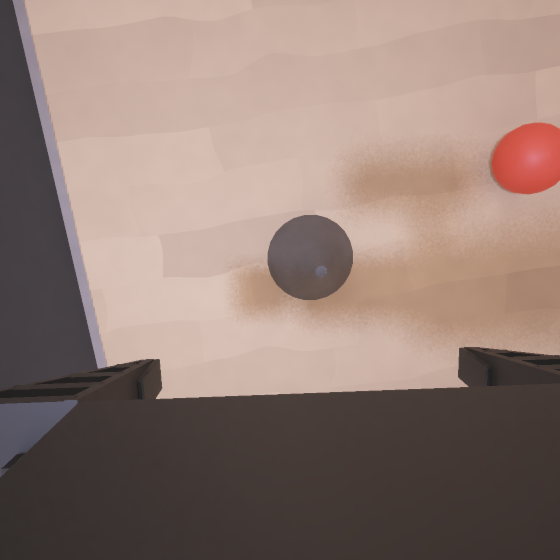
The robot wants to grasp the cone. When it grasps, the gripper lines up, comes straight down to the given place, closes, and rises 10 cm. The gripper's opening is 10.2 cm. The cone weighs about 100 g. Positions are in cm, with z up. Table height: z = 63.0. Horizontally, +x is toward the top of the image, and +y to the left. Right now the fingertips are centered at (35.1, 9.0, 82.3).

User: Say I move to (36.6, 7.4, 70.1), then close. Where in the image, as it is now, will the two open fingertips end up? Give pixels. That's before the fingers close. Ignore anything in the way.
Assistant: (239, 277) and (399, 271)

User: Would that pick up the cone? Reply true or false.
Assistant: true

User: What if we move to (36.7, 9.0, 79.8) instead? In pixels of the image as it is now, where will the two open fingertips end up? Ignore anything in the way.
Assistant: (177, 310) and (431, 300)

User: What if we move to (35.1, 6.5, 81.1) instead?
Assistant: (237, 360) and (509, 350)

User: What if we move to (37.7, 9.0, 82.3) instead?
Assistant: (157, 298) and (463, 287)

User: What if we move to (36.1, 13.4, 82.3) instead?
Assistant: (29, 347) and (330, 336)
